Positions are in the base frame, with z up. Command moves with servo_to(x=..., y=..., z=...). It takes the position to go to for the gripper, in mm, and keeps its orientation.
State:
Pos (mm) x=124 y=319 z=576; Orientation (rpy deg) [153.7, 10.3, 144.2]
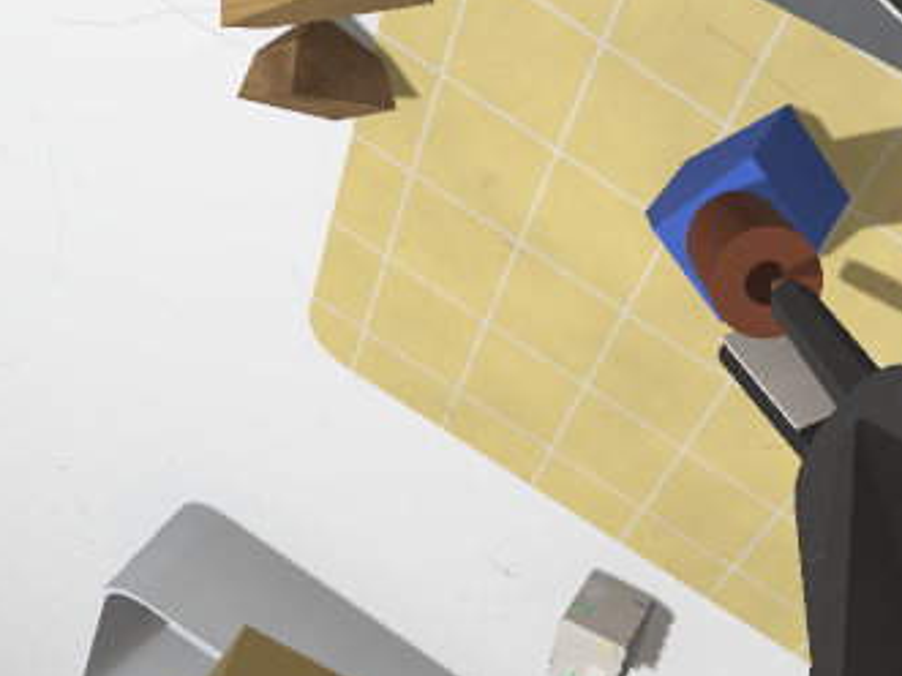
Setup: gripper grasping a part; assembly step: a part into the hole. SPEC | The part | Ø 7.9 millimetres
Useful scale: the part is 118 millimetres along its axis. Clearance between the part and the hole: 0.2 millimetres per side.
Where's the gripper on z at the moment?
576 mm
